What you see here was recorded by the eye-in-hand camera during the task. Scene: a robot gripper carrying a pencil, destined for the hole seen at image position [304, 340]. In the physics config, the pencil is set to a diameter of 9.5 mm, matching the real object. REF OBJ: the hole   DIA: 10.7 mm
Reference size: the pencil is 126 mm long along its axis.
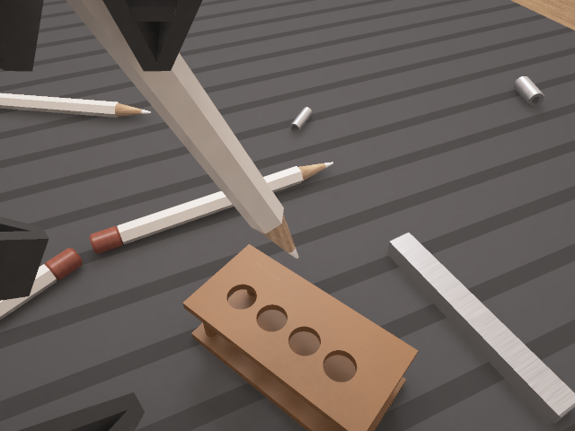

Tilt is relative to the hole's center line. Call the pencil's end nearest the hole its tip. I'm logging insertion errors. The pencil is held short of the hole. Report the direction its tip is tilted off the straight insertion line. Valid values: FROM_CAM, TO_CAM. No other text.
FROM_CAM

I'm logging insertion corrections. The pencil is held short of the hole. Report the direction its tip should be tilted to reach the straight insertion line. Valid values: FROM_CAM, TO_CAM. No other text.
TO_CAM

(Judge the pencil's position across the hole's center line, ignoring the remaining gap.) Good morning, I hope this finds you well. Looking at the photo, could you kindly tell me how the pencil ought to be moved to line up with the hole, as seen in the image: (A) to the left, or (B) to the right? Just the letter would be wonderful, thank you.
B

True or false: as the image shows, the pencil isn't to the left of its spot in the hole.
False

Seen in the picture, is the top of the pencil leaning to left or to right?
left

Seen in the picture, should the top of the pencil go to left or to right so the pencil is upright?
right

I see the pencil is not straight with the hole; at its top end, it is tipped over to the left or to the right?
It is tipped to the left.

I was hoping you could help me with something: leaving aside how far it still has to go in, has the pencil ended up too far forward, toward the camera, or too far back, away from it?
back
